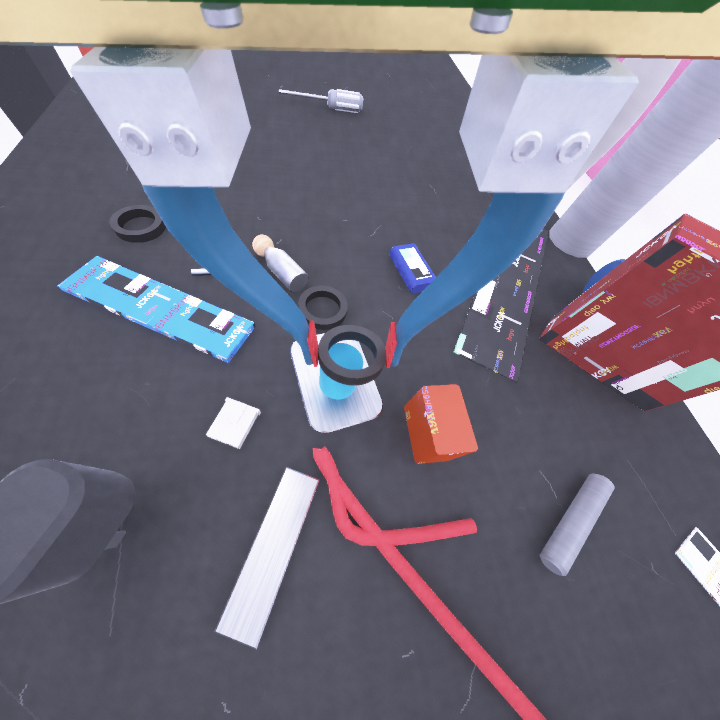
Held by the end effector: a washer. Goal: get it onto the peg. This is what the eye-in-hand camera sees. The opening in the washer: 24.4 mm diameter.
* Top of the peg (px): [342, 361]
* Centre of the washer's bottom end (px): [351, 357]
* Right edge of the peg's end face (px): [363, 366]
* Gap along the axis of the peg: 5.3 mm
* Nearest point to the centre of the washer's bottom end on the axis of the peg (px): [343, 356]
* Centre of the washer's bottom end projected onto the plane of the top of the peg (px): [349, 362]
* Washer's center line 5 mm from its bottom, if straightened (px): [352, 353]
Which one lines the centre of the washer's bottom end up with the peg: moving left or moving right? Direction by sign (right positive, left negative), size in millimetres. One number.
-4.2
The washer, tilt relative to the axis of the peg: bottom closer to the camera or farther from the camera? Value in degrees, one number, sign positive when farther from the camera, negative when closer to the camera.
-9.2
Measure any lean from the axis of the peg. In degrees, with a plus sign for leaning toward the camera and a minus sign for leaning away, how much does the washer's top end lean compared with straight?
-9.2°
